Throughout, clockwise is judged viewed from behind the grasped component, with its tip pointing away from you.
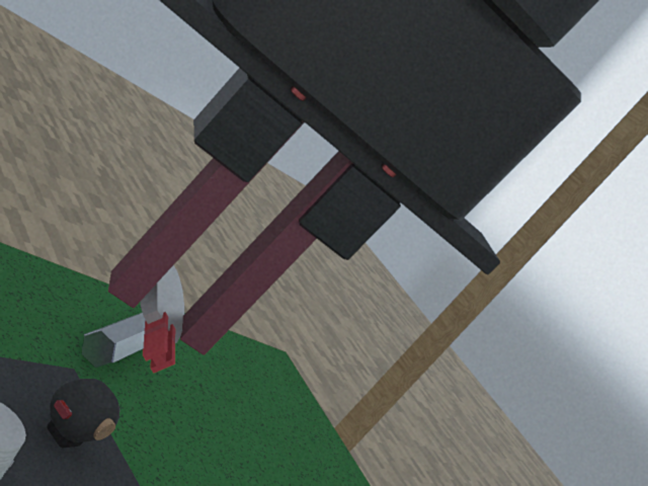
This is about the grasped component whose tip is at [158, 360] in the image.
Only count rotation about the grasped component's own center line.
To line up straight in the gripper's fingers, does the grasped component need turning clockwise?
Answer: yes
